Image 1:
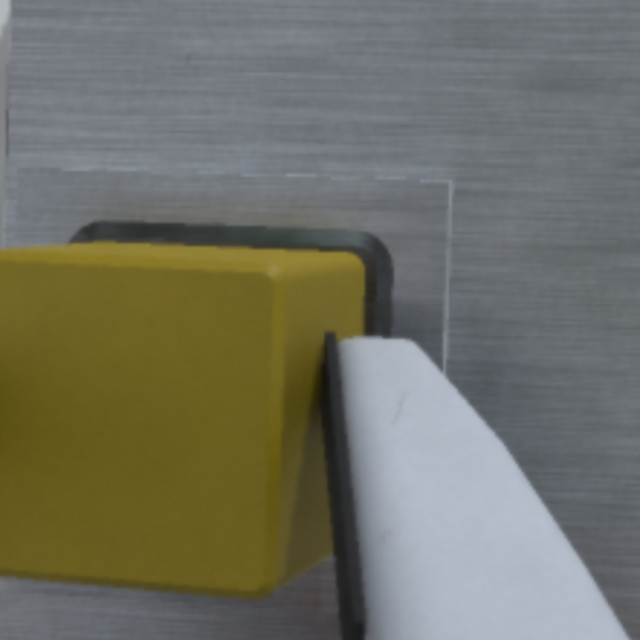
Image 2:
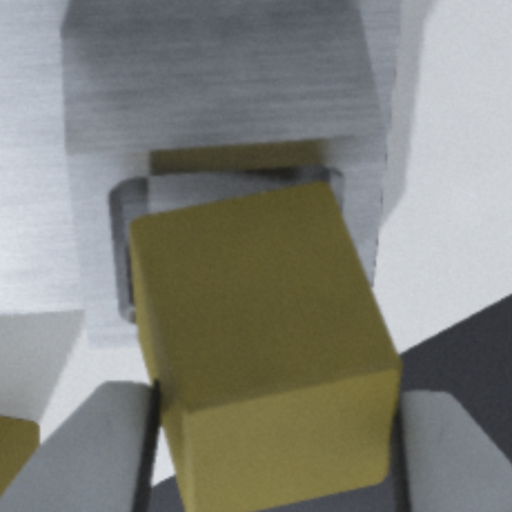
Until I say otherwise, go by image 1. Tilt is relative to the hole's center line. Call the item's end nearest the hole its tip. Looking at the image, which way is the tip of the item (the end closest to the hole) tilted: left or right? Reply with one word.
right
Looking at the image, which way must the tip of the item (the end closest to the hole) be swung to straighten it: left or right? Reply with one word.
left
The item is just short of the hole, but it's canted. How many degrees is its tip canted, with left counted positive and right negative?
-9.2°
